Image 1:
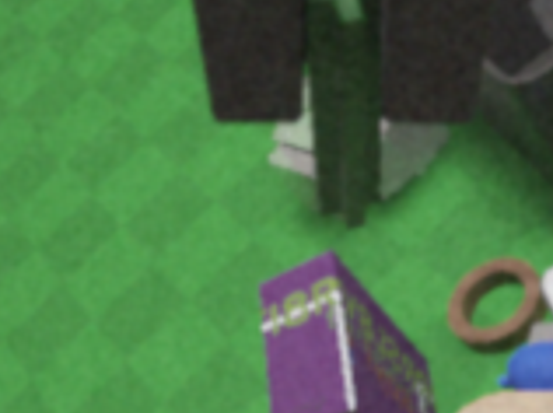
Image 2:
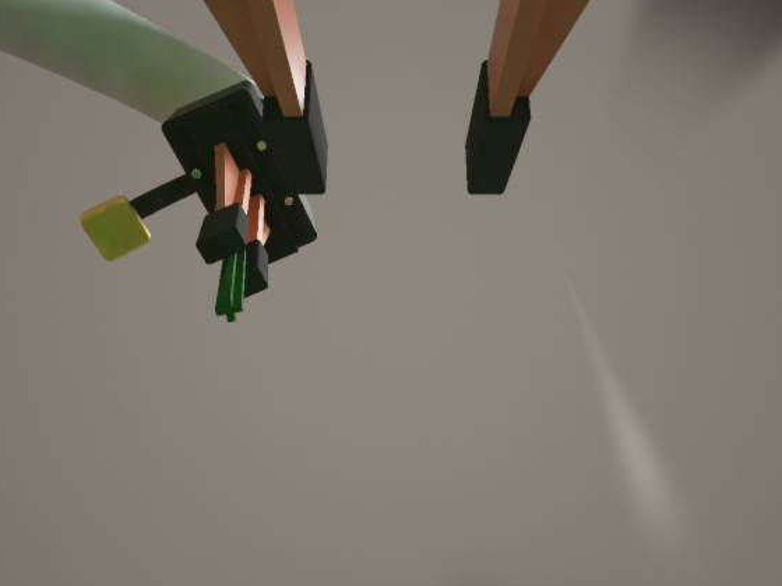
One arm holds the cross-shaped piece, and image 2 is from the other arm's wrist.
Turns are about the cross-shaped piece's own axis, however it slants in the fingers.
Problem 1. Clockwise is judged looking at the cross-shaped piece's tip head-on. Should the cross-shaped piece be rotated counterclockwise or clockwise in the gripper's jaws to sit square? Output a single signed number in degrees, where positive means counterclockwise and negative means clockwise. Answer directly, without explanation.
16
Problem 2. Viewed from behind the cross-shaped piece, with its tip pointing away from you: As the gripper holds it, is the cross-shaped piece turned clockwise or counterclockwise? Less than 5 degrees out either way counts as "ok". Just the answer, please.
Counterclockwise
